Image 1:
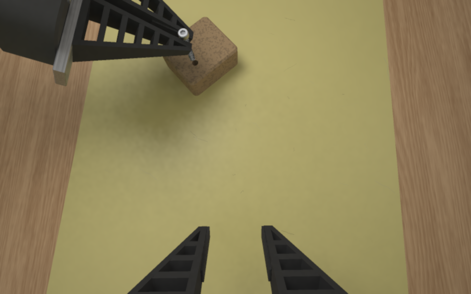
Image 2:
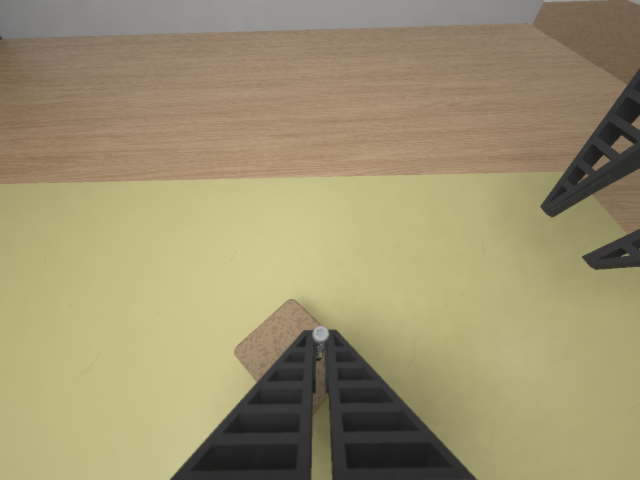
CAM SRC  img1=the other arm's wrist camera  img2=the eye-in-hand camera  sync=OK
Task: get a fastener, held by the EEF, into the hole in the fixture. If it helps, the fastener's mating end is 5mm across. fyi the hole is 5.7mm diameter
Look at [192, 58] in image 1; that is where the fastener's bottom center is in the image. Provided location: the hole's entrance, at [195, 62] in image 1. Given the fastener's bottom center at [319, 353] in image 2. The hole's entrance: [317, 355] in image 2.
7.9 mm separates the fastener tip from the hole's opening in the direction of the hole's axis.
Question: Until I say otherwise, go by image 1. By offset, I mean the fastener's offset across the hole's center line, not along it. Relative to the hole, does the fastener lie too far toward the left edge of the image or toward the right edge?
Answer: It lies too far toward the left edge.
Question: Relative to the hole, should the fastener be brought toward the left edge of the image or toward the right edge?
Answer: It should be brought toward the right edge.
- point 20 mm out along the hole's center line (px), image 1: [190, 49]
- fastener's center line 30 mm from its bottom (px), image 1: [184, 37]
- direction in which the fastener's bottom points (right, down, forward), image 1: [0.03, 0.19, 0.98]
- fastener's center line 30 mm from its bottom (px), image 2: [320, 337]
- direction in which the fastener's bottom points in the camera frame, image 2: [-0.03, 0.60, 0.80]
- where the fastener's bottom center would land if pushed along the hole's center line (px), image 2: [319, 357]
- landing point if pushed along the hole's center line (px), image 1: [194, 63]
